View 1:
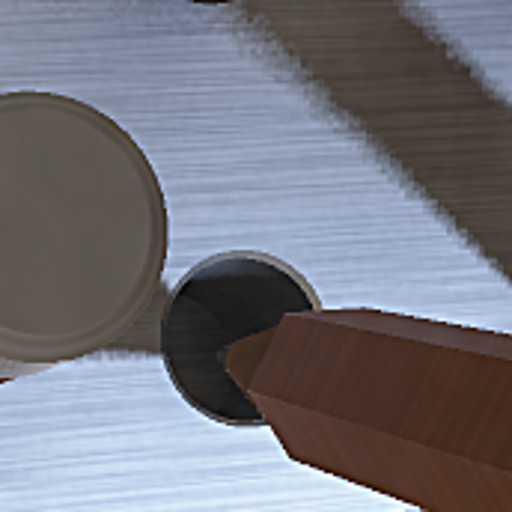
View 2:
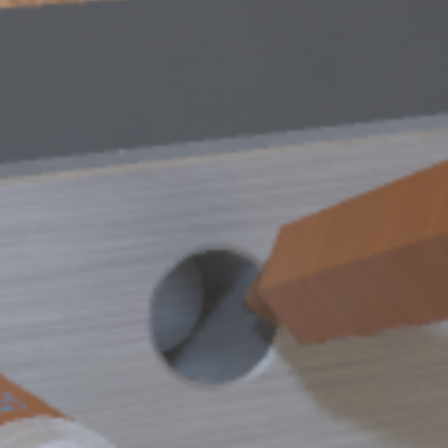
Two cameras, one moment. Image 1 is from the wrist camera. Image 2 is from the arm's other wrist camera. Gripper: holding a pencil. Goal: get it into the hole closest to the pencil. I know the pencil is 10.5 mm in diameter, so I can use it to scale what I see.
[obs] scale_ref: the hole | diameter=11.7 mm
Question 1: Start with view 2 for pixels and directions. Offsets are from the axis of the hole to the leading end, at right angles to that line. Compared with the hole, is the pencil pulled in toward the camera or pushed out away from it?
Pushed out

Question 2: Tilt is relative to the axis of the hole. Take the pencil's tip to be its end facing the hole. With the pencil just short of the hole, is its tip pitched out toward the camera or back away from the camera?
Back away from the camera

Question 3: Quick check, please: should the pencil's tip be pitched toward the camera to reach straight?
Yes

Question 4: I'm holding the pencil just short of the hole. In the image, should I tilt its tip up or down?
Up

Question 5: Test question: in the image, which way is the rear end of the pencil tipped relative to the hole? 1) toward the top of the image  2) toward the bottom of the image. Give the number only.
1

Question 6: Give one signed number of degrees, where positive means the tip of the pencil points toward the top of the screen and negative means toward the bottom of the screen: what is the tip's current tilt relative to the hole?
-9

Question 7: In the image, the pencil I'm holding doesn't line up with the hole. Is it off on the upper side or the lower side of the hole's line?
upper

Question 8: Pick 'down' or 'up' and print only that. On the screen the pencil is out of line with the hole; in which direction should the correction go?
down

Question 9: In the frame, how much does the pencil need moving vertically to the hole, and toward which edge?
1.9 mm, toward the bottom edge
